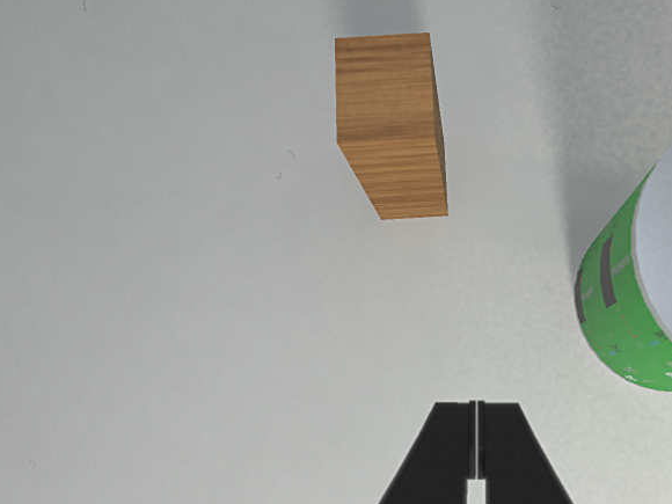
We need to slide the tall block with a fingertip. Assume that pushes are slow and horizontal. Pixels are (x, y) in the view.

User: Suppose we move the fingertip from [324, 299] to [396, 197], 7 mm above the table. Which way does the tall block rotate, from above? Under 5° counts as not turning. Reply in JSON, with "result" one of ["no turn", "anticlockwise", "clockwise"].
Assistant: {"result": "no turn"}
